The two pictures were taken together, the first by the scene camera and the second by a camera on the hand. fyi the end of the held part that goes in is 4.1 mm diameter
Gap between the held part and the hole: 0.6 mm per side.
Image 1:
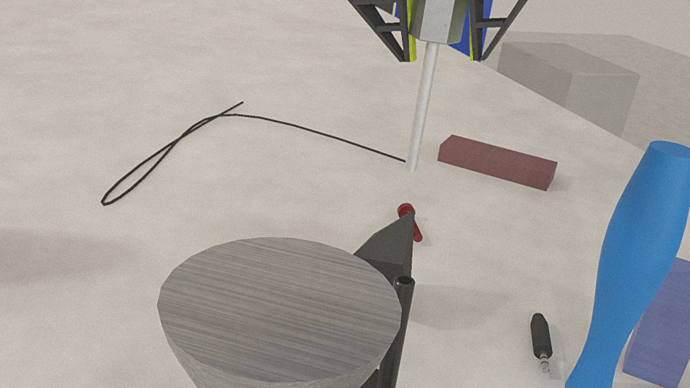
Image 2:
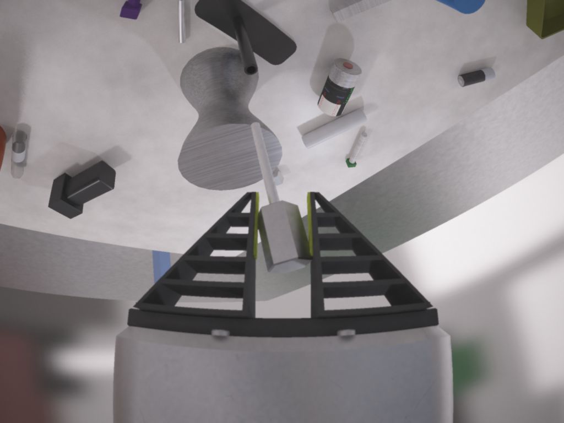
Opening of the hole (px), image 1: (404, 279)
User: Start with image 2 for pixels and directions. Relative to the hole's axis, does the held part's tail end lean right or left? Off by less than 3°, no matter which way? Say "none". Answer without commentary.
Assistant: none
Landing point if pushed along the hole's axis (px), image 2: (243, 72)
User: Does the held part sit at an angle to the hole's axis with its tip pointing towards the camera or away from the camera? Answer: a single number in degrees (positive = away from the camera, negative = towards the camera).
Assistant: +0.3
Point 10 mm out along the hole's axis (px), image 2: (254, 80)
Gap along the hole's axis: 42.6 mm
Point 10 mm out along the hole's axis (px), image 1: (409, 256)
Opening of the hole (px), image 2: (251, 69)
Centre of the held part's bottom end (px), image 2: (255, 125)
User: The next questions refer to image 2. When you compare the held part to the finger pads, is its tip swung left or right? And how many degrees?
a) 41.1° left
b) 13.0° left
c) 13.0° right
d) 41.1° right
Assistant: b
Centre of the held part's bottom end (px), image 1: (410, 169)
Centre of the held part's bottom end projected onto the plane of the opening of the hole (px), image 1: (392, 276)
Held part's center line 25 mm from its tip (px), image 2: (266, 169)
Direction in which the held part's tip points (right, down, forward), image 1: [-0.12, 0.89, 0.43]
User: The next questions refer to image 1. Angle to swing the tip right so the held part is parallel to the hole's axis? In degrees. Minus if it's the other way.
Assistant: +0.6
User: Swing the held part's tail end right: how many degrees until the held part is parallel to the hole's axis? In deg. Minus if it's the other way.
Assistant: -0.6
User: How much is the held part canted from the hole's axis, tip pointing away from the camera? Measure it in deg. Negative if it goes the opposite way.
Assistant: -0.3
